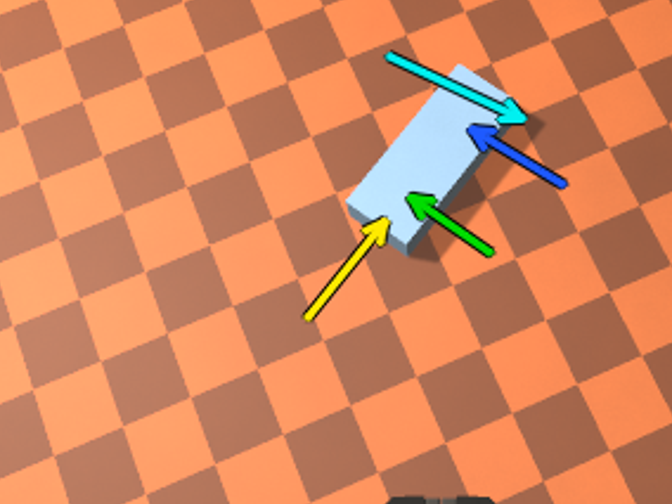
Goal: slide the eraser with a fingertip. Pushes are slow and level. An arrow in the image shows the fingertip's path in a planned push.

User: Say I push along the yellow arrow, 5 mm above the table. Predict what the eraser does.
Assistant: It slides along with almost no turn.
